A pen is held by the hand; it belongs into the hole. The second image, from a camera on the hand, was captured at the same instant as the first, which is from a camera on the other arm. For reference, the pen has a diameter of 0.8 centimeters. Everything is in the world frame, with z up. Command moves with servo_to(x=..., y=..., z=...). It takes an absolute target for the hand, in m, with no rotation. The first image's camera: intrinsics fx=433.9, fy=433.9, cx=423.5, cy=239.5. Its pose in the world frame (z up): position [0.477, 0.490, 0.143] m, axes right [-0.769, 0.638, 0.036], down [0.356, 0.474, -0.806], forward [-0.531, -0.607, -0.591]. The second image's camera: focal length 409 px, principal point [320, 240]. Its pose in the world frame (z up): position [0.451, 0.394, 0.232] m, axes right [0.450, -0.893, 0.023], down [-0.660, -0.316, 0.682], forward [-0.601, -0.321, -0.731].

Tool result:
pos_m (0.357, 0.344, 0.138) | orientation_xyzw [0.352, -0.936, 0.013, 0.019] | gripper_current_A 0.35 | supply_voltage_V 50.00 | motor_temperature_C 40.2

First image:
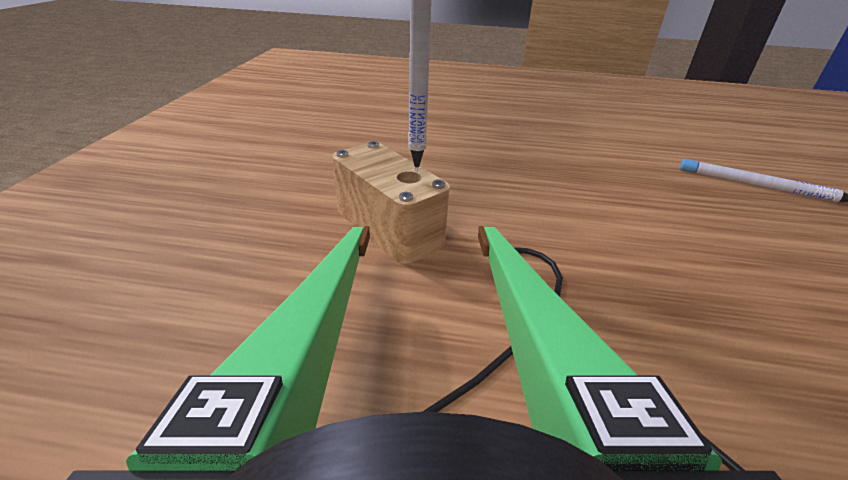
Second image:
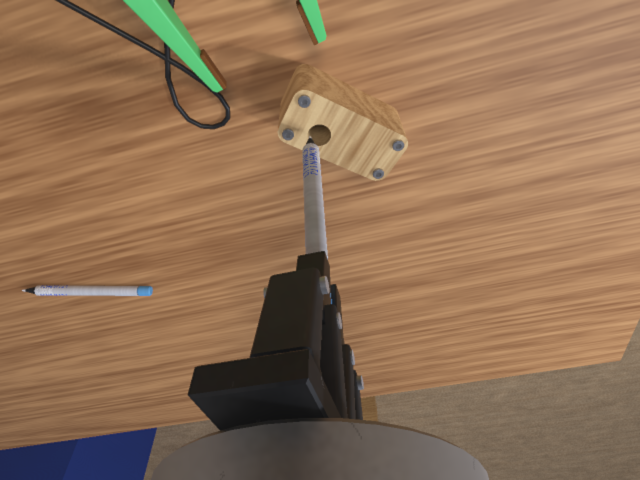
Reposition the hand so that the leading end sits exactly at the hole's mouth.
servo_to(x=0.357, y=0.339, z=0.133)
